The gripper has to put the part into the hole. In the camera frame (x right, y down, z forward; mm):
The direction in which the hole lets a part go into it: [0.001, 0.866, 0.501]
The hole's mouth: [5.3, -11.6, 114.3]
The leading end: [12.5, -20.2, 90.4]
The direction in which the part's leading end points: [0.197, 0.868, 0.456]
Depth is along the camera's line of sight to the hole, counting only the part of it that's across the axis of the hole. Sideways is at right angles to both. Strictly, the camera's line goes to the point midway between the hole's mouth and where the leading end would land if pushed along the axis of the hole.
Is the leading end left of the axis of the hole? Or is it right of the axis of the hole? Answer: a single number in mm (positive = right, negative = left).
8.7
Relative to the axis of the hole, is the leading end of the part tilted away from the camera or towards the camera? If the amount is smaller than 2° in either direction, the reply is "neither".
neither
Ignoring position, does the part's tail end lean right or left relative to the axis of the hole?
left
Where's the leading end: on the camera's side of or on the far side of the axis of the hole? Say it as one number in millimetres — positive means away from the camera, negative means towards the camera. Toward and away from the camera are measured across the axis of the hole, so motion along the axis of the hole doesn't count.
-15.7
